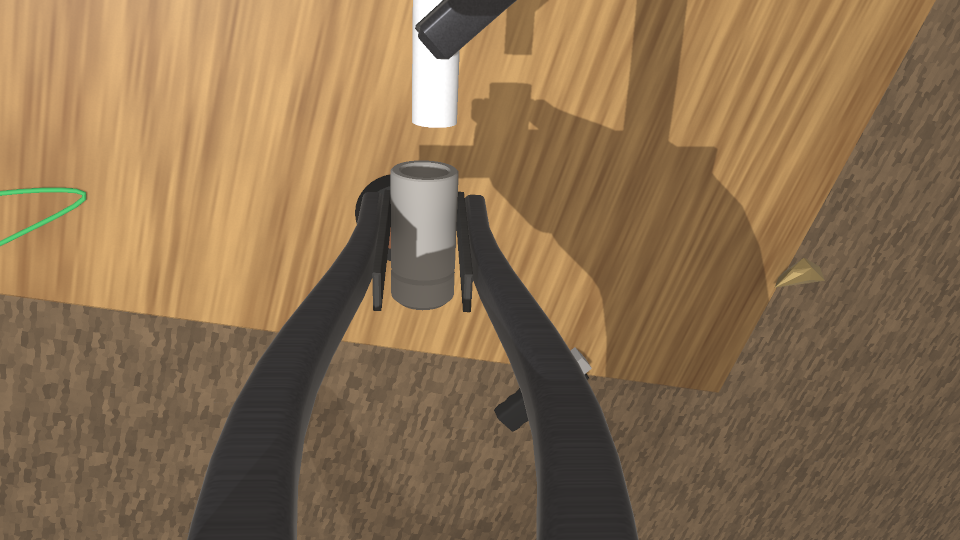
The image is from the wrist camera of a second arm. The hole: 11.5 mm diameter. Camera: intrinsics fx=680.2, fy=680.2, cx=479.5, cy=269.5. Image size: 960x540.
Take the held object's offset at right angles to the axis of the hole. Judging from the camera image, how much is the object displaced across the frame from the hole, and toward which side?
2.1 mm toward the right
